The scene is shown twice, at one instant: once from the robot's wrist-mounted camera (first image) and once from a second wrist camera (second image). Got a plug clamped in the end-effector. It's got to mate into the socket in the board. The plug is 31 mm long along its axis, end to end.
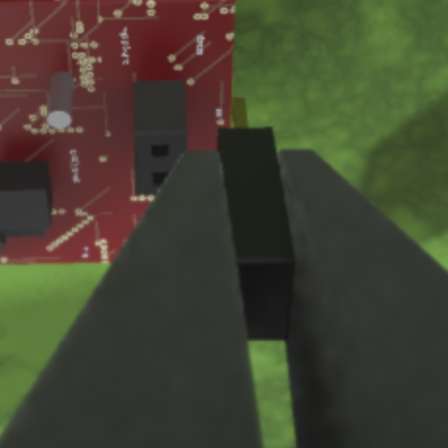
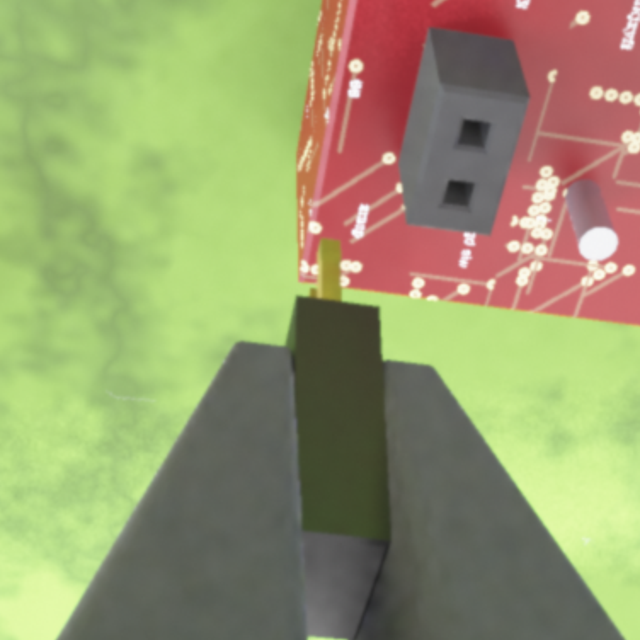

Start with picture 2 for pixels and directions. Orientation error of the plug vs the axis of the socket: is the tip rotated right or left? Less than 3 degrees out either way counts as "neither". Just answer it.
neither

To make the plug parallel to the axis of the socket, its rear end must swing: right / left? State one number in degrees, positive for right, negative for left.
+2

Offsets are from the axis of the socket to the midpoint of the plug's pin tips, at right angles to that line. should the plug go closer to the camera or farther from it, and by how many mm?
closer to the camera, 6 mm

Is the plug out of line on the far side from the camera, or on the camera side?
On the far side from the camera, 6 mm.

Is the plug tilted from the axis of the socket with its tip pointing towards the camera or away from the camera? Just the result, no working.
towards

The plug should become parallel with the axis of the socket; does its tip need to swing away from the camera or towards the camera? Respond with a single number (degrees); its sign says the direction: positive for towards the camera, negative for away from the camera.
-8

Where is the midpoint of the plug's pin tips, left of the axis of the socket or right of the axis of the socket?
left
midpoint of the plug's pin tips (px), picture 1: (237, 119)
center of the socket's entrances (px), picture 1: (160, 166)
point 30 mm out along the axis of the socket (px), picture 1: (165, 365)
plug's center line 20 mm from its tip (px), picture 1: (250, 228)
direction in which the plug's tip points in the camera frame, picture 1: [0.00, -0.55, 0.84]
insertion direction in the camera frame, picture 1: [-0.01, -0.66, 0.75]
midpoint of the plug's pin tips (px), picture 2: (323, 271)
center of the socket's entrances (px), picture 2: (466, 165)
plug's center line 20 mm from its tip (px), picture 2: (325, 464)
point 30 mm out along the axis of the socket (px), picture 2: (517, 417)
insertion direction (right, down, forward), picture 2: [-0.04, -0.68, 0.73]
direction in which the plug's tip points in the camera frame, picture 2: [-0.02, -0.77, 0.63]
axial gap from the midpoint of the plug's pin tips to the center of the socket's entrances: 2 mm
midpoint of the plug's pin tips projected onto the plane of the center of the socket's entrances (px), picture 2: (322, 258)
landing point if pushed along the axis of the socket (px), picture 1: (236, 109)

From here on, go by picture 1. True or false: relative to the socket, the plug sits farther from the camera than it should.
False

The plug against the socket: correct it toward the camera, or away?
away

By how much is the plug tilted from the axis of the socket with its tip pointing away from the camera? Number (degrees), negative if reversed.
+8
